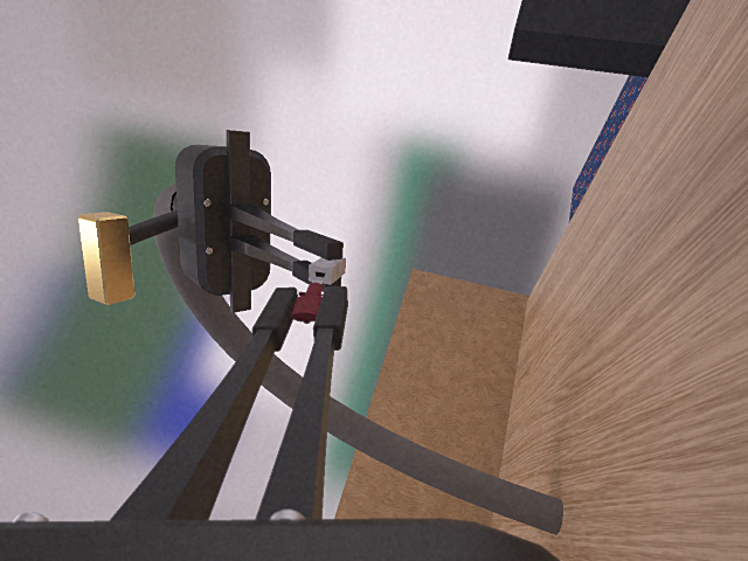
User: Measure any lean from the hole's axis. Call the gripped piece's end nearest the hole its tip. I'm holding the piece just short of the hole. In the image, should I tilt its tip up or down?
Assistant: Down

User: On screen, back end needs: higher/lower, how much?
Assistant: Higher, 5°

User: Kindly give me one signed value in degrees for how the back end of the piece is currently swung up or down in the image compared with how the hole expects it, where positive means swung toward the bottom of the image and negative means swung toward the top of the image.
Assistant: +5°

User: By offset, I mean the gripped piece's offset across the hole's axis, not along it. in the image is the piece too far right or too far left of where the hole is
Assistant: too far right

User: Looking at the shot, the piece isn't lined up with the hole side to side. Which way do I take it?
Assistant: Left

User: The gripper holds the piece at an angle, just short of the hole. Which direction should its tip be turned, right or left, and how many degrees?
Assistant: Right, 14 degrees

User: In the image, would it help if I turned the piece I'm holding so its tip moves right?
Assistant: Yes

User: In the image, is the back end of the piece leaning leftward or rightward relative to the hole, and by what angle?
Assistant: Rightward, 14°
